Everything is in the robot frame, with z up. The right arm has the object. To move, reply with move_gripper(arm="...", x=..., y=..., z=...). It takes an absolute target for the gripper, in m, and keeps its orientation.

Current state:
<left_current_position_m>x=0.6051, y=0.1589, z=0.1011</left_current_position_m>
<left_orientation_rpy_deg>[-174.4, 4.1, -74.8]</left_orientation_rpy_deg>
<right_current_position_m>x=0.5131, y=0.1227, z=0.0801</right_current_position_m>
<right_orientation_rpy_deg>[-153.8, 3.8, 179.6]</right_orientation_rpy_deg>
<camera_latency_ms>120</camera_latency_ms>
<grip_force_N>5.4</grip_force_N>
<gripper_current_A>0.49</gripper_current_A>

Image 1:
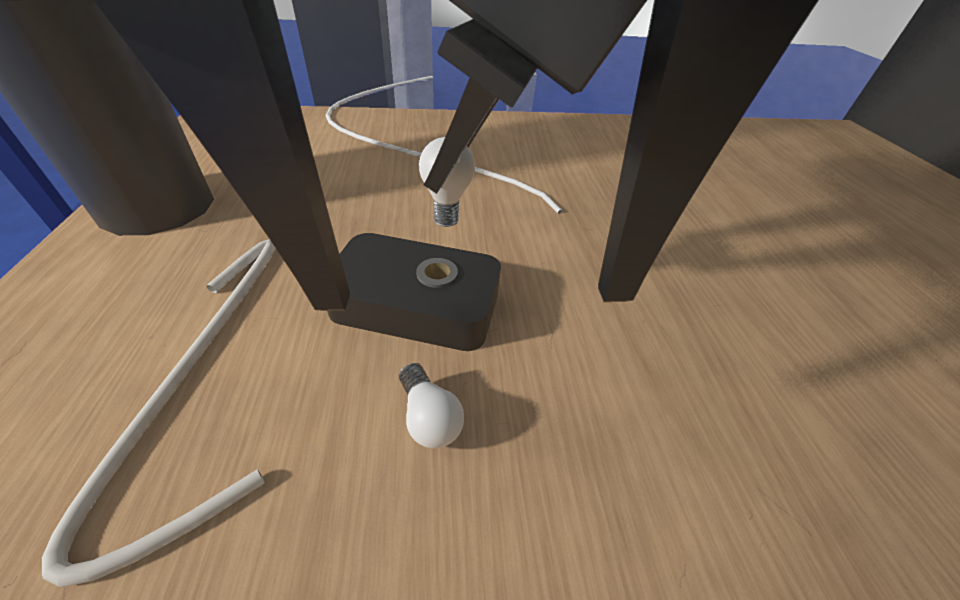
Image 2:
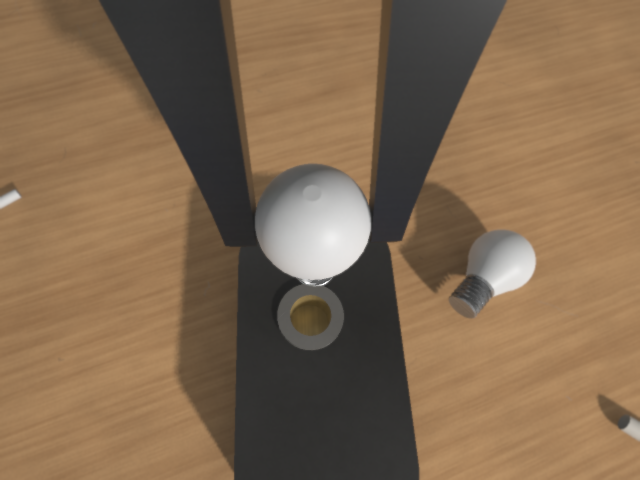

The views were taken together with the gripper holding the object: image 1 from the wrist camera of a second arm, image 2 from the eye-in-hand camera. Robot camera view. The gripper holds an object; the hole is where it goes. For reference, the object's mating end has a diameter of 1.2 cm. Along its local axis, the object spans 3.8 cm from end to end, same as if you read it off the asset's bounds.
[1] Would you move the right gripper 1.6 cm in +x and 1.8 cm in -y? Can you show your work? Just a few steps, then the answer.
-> Now at x=0.5131, y=0.1227, z=0.0801
Move by x=0.0160, y=-0.0180, z=0.0000
x: 0.5131 + 0.0160 = 0.5291
y: 0.1227 - 0.0180 = 0.1047
z: 0.0801 + 0.0000 = 0.0801
=> move_gripper(arm="right", x=0.5291, y=0.1047, z=0.0801)
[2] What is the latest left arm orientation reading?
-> [-174.4, 4.1, -74.8]
